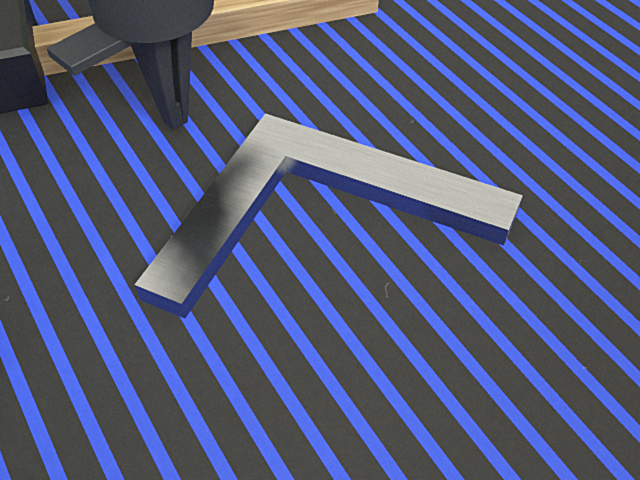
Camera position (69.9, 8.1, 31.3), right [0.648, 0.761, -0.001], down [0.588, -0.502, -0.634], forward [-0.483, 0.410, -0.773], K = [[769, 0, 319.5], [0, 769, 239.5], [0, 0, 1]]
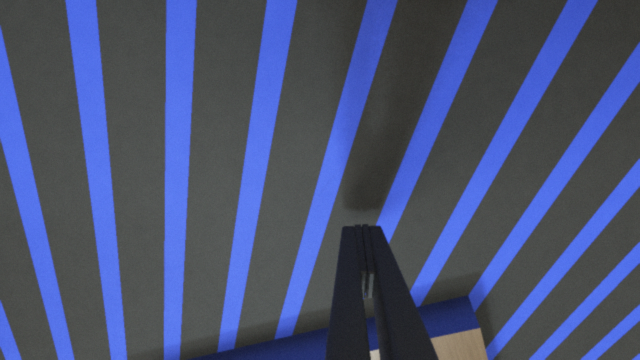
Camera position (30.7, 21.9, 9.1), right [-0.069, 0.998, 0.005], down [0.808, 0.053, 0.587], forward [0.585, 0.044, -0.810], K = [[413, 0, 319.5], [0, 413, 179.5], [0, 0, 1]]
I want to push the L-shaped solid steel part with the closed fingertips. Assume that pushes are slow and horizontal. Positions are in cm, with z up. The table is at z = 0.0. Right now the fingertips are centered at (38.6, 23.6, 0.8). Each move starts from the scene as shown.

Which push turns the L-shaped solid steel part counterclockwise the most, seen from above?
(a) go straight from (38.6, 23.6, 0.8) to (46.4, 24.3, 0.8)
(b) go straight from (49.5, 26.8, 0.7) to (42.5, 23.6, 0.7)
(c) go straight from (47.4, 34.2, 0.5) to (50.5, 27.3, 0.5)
(a)

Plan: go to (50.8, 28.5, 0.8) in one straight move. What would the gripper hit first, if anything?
The L-shaped solid steel part

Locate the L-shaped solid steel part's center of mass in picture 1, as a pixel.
(312, 195)

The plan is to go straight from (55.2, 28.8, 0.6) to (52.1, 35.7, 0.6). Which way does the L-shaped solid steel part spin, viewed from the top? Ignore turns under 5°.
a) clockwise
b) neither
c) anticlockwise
c

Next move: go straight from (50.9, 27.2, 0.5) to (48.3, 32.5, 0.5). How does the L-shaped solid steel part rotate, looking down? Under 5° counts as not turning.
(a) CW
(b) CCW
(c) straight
b

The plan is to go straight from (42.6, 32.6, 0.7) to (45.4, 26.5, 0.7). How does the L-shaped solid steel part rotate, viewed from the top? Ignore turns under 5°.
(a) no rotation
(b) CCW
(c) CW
b
